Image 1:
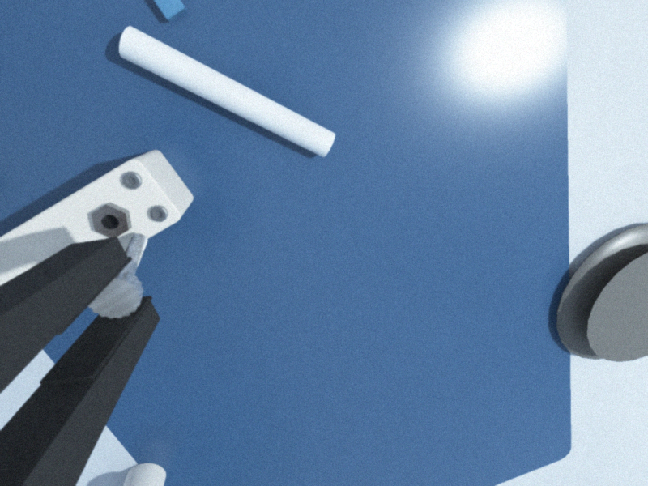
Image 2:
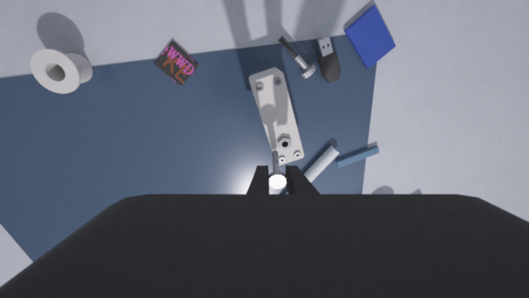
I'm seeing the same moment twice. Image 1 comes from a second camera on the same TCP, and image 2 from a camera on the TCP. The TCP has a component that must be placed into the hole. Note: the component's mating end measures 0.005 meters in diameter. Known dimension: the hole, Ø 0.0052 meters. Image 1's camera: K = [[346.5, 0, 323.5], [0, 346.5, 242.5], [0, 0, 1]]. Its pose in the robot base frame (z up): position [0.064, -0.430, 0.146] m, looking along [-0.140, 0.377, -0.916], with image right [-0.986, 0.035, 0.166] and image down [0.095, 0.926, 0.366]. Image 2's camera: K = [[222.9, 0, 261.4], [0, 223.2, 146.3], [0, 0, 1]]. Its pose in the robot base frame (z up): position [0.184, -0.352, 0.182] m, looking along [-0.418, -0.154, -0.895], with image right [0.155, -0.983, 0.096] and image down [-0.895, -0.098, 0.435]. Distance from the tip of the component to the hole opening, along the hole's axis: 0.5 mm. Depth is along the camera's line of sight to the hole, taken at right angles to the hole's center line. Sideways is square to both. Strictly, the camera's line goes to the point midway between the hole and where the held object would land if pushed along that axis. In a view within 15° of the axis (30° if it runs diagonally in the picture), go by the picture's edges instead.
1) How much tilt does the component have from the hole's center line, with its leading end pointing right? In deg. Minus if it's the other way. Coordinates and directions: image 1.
-6
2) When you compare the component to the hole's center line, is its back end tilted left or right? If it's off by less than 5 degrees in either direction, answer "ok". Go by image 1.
right
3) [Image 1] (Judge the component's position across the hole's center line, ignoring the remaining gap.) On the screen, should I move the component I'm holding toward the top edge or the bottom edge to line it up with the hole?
top
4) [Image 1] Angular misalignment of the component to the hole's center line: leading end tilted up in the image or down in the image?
up
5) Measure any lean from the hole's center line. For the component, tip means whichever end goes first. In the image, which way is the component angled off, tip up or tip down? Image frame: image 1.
Tip up
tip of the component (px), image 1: [139, 239]
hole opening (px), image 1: [110, 222]
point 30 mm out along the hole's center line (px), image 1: [61, 260]
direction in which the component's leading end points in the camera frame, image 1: [-0.27, -0.43, 0.86]
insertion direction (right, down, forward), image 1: [-0.17, -0.37, 0.92]
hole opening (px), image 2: [285, 144]
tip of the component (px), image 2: [274, 152]
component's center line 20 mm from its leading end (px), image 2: [276, 168]
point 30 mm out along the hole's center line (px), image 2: [293, 164]
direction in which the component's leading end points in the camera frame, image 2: [0.00, -0.52, 0.85]
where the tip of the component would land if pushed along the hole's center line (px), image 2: [274, 152]
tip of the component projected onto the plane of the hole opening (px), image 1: [140, 239]
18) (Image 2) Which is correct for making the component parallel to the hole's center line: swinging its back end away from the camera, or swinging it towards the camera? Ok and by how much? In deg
towards, 3 degrees
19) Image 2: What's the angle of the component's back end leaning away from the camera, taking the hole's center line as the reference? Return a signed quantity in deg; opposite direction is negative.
3
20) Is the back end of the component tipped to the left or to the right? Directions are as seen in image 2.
left
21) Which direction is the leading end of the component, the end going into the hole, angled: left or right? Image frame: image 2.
right
